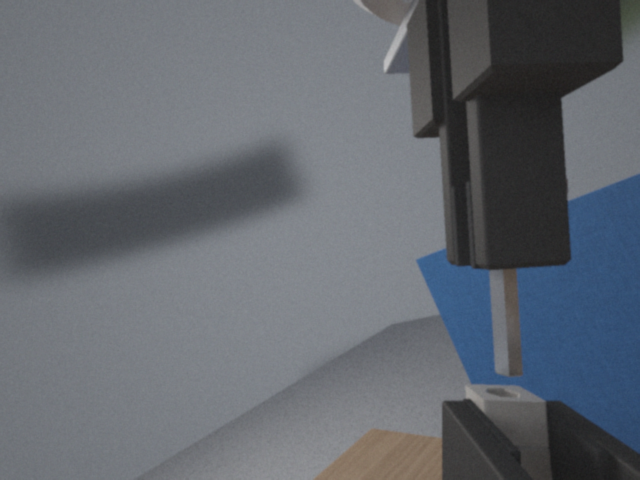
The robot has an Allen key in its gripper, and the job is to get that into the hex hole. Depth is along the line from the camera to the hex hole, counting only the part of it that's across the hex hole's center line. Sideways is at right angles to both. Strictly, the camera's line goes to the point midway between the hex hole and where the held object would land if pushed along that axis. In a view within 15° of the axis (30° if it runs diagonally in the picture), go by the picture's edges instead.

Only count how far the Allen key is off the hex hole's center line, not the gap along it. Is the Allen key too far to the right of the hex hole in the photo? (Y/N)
Y
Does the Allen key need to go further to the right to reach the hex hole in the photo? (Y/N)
N
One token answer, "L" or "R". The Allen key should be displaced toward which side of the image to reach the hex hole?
L
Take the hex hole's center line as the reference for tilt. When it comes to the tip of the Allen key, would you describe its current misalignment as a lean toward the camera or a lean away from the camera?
Away
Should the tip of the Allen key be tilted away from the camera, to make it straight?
No
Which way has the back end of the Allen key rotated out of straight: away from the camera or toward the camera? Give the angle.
Toward the camera, 9°
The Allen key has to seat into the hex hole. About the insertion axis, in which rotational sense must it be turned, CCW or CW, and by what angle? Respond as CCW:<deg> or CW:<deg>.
CW:7
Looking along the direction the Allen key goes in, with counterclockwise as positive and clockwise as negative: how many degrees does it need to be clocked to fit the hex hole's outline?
-7°
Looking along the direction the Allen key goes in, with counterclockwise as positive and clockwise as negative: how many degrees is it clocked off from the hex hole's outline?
7°
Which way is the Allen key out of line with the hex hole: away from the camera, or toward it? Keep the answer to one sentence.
It is out of line away from the camera.
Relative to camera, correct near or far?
Near
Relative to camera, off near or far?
Far
